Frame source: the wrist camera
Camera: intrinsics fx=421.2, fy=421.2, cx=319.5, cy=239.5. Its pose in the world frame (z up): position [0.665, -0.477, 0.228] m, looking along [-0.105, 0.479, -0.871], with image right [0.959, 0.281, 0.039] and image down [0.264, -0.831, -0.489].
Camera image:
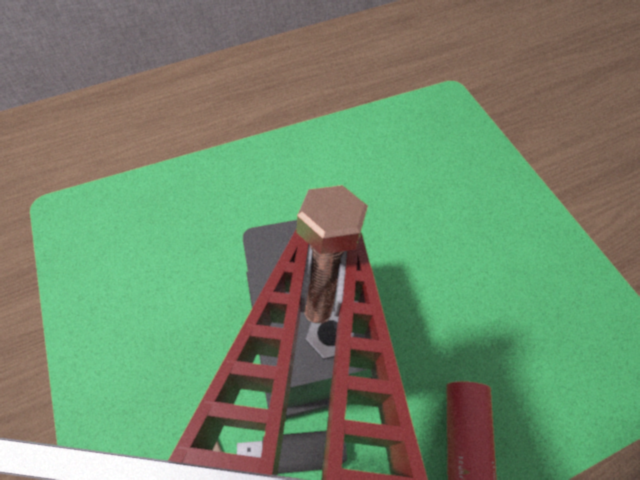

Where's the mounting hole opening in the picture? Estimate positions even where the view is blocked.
[330, 333]
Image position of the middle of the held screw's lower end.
[317, 311]
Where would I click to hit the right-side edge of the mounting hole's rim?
[344, 335]
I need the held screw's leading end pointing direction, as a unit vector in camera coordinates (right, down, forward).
[-0.07, 0.59, 0.81]
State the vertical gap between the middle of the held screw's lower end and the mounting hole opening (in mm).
22
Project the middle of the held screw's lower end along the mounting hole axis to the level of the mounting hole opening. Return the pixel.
[315, 330]
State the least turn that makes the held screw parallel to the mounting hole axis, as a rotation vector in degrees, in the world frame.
[7, 0, 0]
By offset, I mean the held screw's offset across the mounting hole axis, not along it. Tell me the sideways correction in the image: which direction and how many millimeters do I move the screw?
Right, 6 mm
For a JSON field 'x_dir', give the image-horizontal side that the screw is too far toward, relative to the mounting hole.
left
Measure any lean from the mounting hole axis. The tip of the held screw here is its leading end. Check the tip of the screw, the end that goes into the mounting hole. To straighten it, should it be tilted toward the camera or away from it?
Away from it
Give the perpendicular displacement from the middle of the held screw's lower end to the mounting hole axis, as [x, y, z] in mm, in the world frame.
[5.9, 0.8, 0.0]
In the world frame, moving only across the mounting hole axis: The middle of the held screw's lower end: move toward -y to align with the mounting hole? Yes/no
No
